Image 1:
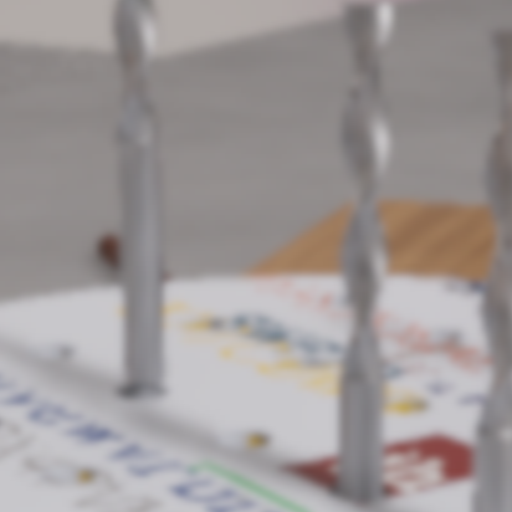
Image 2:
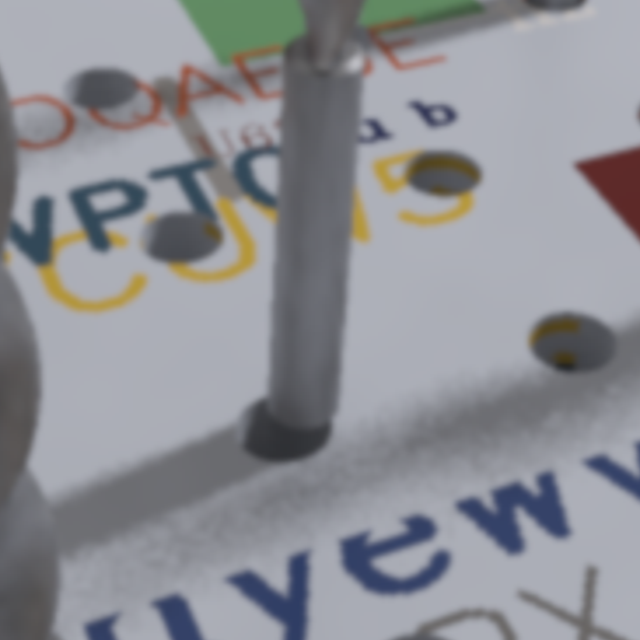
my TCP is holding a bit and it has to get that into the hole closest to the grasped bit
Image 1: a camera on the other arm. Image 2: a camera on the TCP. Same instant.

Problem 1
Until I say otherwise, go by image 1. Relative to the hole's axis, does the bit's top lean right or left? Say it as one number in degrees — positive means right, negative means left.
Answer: 0
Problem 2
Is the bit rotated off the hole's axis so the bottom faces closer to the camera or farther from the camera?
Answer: Farther
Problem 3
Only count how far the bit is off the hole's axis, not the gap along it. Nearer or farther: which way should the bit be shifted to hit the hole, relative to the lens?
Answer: Farther
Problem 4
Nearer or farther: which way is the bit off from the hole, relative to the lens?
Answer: Nearer
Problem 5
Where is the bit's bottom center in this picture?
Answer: (145, 382)
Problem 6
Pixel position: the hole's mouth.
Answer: (141, 391)
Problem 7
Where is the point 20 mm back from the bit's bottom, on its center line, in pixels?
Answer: (140, 210)
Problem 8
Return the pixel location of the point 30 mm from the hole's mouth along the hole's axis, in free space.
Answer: (133, 128)
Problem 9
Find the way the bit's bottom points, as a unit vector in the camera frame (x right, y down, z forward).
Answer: [0.01, 0.88, 0.48]
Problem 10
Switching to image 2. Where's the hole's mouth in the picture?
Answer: (284, 427)
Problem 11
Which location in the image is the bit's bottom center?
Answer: (303, 408)
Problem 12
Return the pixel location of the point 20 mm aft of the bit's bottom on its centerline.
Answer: (317, 165)
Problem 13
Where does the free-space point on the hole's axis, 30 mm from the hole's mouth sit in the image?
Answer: (281, 46)
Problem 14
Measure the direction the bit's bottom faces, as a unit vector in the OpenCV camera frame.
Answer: [-0.10, 0.85, 0.52]
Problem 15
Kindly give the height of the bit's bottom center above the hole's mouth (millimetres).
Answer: 1
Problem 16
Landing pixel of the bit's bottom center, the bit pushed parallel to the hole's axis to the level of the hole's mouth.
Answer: (303, 424)
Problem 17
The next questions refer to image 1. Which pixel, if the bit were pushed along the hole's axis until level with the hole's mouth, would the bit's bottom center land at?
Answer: (145, 394)
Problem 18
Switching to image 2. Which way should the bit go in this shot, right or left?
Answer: It should go left.
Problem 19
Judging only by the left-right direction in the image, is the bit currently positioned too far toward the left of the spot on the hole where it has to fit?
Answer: No
